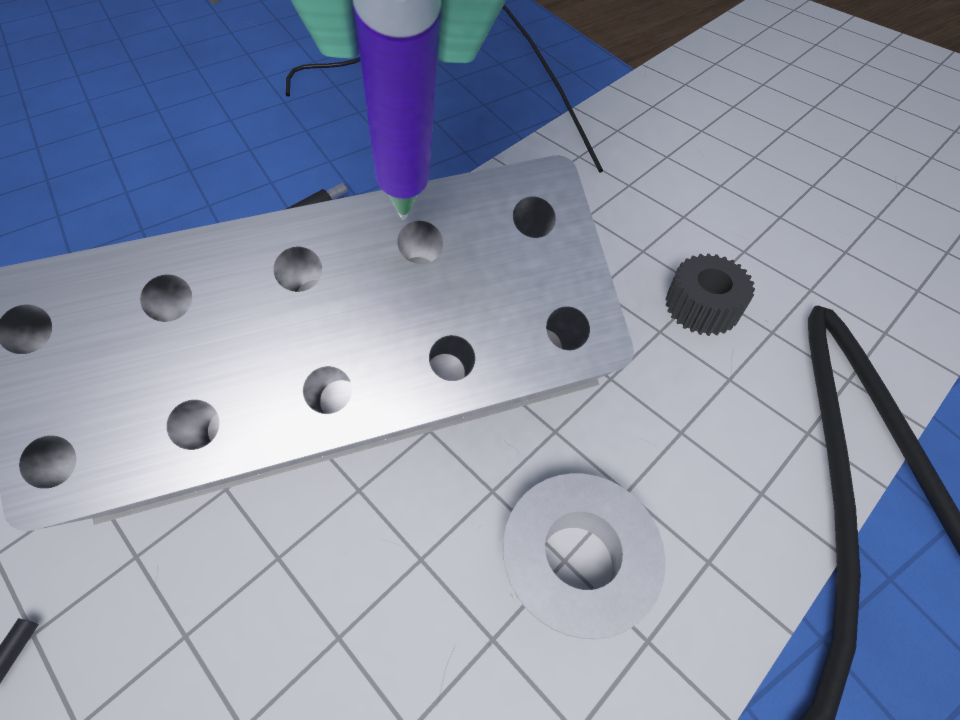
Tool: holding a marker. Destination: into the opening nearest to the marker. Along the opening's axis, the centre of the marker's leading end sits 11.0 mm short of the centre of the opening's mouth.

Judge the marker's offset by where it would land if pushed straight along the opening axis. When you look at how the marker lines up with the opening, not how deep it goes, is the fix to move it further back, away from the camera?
No
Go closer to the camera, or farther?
Closer.
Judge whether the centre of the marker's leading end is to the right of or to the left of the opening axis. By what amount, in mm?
Left, 5.1 mm
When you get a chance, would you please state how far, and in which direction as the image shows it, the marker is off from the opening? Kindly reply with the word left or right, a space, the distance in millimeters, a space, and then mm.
left 5.1 mm
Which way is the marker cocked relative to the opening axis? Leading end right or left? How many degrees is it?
0 degrees
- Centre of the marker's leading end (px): (403, 218)
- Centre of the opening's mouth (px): (420, 242)
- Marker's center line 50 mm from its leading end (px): (400, 118)
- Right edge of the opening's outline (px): (443, 243)
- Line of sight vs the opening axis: 21 degrees
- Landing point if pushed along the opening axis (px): (403, 232)
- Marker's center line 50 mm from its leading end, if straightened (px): (401, 118)
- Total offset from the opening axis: 5.9 mm
